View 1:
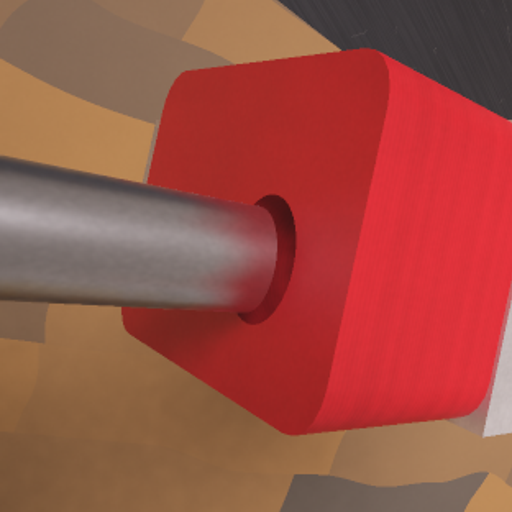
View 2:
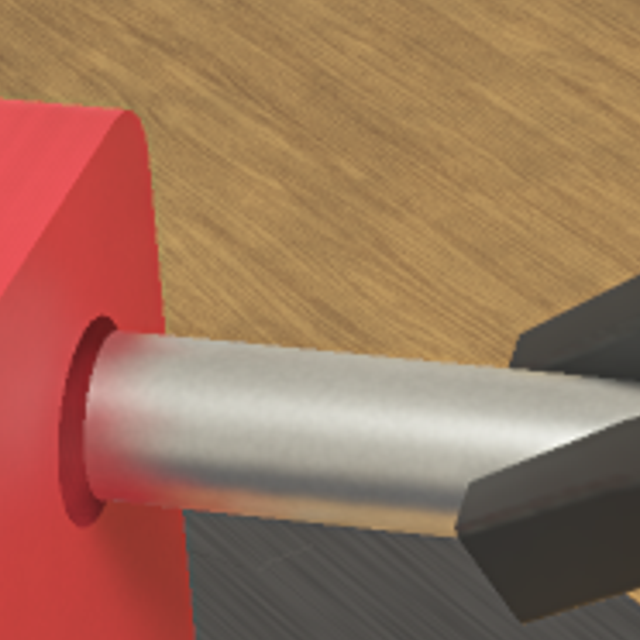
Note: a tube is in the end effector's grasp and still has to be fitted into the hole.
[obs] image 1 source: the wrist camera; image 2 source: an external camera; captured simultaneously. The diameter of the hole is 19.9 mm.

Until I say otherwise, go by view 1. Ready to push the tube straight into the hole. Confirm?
Yes. It's lined up and straight, so guide it straight in.
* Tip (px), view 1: (250, 259)
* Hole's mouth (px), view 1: (261, 258)
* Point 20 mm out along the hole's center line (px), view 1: (67, 230)
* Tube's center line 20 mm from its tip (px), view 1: (47, 234)
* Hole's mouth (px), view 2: (93, 421)
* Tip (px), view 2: (110, 415)
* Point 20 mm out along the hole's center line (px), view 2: (301, 444)
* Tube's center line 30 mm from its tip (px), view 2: (426, 447)
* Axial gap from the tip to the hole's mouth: 1.6 mm
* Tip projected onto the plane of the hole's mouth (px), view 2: (93, 413)
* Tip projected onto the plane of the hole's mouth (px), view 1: (262, 261)
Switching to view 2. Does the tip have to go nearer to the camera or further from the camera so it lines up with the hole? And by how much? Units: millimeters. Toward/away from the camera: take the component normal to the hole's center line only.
Further, 0.2 mm
